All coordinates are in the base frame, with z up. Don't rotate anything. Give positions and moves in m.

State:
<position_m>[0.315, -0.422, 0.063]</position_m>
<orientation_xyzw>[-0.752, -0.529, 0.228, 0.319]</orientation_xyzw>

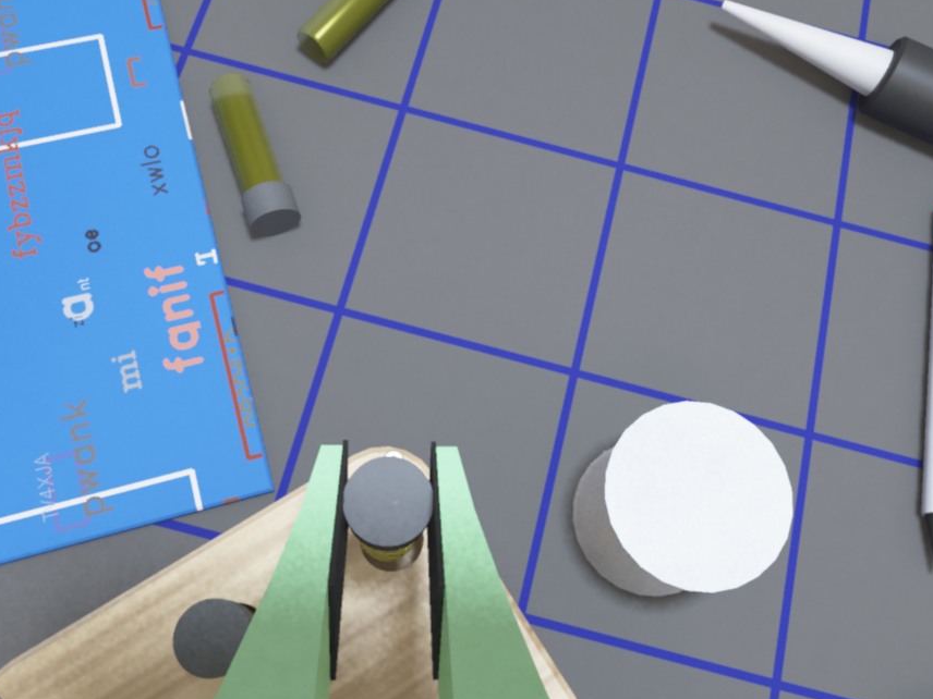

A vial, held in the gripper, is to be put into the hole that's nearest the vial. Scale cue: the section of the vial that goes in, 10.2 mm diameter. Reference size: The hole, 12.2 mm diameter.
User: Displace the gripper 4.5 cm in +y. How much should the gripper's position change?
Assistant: [0.000, 0.045, 0.000]
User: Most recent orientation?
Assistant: [-0.752, -0.529, 0.228, 0.319]
